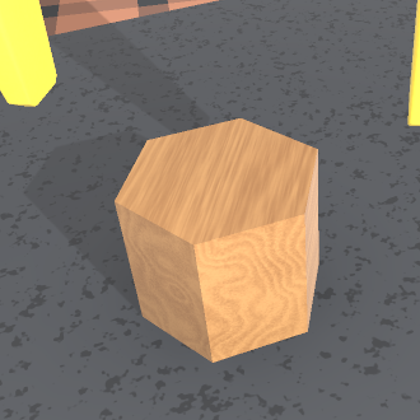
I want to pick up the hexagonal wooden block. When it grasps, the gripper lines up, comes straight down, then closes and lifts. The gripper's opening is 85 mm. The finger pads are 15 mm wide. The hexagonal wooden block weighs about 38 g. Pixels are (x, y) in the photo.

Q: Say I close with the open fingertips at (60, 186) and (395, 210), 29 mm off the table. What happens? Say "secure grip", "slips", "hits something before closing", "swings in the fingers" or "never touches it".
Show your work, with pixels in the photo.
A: Way in: clear.
The fingers overlap it by 9 mm from their tips.
Width at the pads: 42 mm
Once gripped, the pads press on it head-on.
Weight: about 38 g
Center of mass: (227, 235), 2 mm horizontally from the middle of where it's gripped
The pads can hold that.
Answer: secure grip
